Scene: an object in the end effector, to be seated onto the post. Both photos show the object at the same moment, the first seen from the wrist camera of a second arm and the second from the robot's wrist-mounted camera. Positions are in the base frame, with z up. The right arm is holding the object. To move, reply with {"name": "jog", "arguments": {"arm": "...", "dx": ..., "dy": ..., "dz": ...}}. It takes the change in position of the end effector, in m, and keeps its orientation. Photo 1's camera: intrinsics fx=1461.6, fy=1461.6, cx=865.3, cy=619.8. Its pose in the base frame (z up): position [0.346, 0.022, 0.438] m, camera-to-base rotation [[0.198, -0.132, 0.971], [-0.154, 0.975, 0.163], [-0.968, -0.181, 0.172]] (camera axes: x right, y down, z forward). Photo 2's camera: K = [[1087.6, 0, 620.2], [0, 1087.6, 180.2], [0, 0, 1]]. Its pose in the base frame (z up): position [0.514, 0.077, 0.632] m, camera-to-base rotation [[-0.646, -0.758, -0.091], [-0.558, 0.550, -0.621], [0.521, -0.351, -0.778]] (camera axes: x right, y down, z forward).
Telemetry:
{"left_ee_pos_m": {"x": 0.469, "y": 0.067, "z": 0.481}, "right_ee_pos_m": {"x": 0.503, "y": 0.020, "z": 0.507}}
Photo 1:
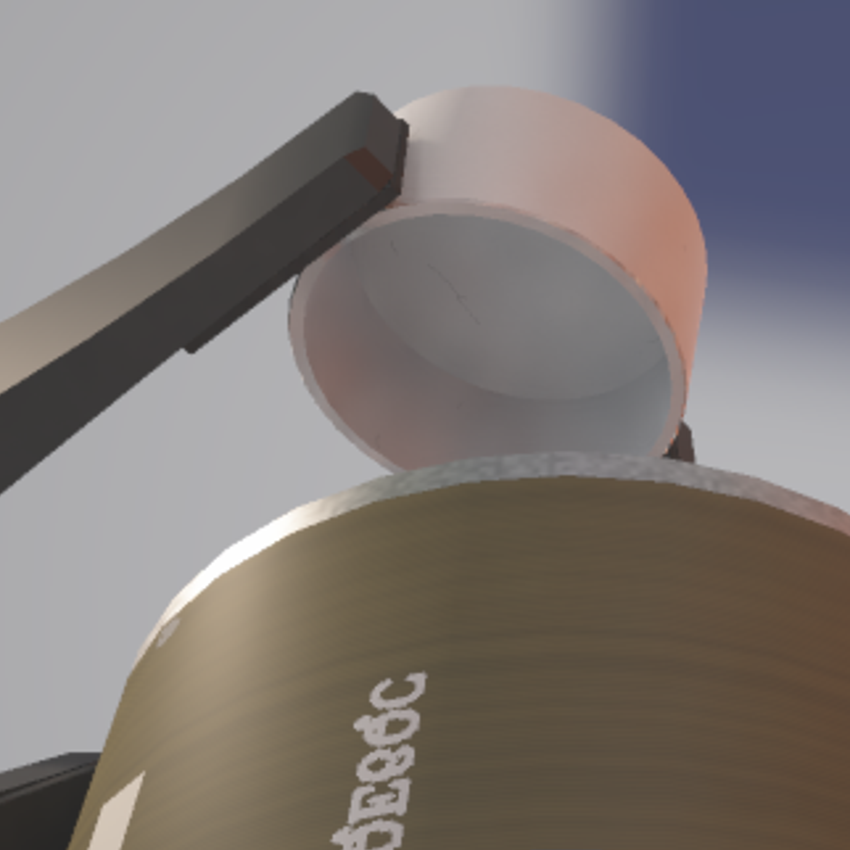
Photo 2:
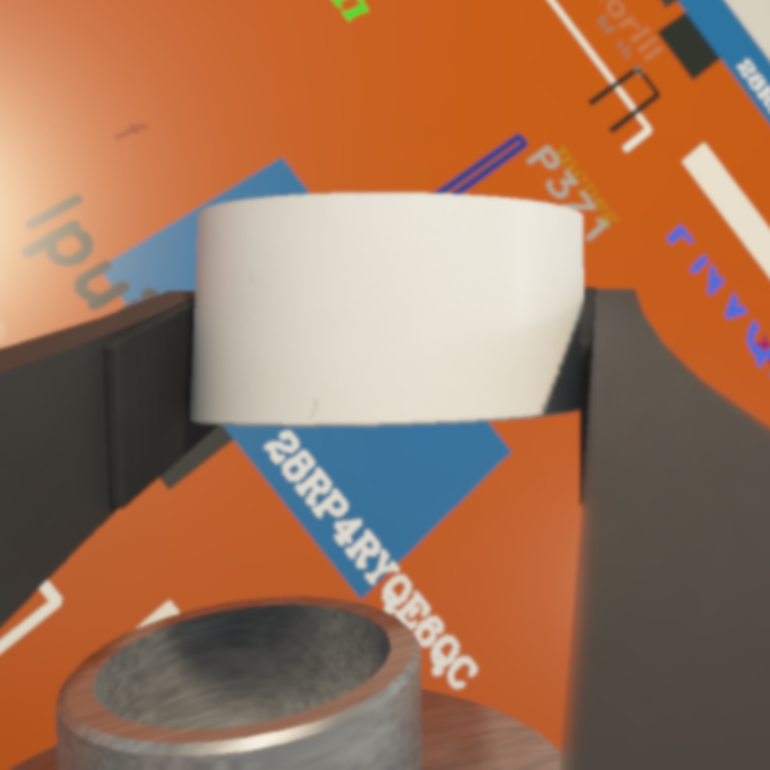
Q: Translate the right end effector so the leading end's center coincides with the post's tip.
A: {"name": "jog", "arguments": {"arm": "right", "dx": -0.011, "dy": 0.025, "dz": -0.021}}
